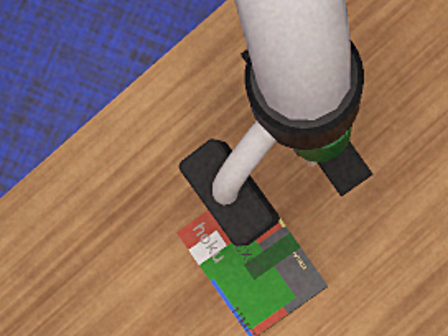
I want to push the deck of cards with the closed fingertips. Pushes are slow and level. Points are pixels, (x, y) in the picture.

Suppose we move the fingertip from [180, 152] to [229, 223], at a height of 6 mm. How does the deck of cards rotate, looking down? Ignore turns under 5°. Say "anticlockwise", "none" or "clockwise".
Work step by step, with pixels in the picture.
In the picture, it goes mostly down.
The center of mass is at [252, 259].
The push's line passes through the center of mass.
Pushing down, through the center of mass, slides it with almost no turn.
Answer: none
